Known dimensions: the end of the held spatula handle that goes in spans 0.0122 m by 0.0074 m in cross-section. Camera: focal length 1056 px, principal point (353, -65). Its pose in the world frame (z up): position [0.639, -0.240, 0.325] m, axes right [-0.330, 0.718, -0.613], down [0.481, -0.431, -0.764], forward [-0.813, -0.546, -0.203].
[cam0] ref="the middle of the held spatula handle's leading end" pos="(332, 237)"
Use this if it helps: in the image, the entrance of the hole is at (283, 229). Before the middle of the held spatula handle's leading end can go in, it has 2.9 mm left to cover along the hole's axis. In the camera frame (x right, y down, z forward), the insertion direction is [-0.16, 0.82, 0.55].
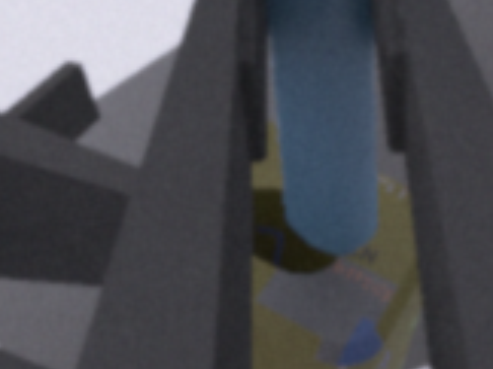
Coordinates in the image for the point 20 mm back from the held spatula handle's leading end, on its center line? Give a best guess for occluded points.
(326, 131)
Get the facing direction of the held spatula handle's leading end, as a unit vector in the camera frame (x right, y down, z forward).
[0.03, 0.80, 0.60]
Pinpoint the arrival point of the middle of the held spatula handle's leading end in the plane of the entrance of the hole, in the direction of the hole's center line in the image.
(329, 251)
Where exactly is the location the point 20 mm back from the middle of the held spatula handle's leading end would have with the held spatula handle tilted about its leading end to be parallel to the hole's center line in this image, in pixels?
(358, 127)
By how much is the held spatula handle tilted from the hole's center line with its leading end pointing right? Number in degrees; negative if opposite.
+11
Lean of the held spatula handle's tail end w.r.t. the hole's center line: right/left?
left
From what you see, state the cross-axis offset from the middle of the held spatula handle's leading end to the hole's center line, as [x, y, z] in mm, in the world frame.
[-0.6, -4.4, 5.3]
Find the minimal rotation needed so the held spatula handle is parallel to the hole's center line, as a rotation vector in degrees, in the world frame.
[-9, -4, 5]
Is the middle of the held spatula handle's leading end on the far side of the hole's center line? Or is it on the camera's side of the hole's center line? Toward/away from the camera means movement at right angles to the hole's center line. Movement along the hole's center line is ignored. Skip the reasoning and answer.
camera's side
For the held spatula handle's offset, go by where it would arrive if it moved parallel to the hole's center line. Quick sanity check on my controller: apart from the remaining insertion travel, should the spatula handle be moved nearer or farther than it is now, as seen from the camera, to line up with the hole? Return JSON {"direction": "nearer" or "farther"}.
{"direction": "farther"}
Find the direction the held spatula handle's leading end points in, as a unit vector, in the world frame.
[-0.11, -0.65, -0.75]
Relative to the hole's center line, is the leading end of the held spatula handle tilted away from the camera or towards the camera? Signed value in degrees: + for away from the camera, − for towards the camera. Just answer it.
+4
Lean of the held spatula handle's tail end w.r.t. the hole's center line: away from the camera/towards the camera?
towards
